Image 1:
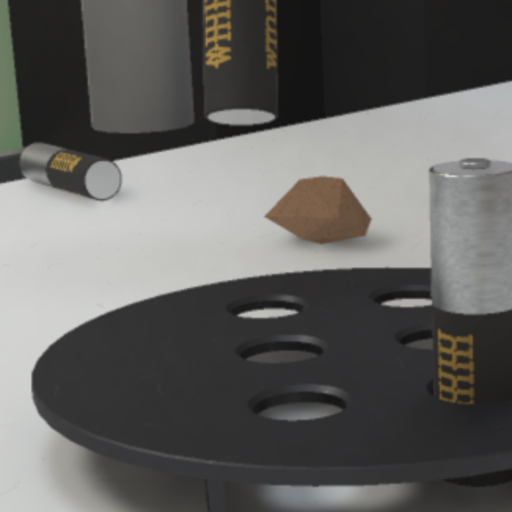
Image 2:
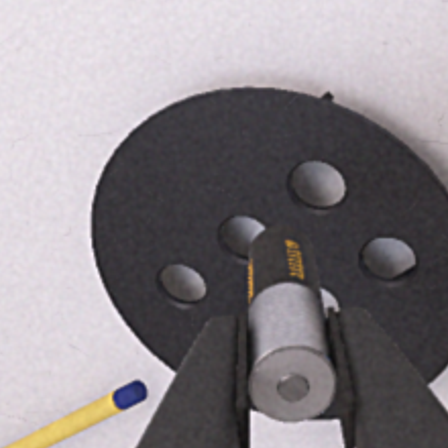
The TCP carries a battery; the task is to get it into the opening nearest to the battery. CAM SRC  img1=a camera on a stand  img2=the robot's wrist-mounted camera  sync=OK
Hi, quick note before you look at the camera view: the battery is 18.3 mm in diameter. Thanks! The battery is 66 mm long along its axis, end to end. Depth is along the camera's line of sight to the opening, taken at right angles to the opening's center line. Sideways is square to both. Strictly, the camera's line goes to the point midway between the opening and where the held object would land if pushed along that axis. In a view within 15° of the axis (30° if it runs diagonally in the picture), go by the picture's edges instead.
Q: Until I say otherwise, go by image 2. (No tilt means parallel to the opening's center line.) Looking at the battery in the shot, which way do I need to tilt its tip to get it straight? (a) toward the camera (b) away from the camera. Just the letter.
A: a
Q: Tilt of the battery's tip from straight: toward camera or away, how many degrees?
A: Away, 17.1°
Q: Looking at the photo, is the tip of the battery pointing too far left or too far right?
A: It's pointing too far left.
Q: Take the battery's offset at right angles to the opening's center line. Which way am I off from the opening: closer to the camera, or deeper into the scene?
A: Closer to the camera.
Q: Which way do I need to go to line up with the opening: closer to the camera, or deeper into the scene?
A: Deeper into the scene.
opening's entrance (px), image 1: [267, 305]
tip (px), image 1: [241, 117]
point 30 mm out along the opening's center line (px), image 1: [261, 190]
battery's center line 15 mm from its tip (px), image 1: [240, 58]
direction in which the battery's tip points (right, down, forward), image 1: [0.02, 1.00, -0.09]
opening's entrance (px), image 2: [316, 187]
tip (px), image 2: [281, 254]
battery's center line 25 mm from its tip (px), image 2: [284, 294]
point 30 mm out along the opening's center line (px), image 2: [294, 236]
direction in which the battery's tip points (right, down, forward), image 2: [-0.07, -0.32, 0.95]
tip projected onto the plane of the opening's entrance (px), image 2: [318, 173]
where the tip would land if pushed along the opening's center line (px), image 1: [252, 302]
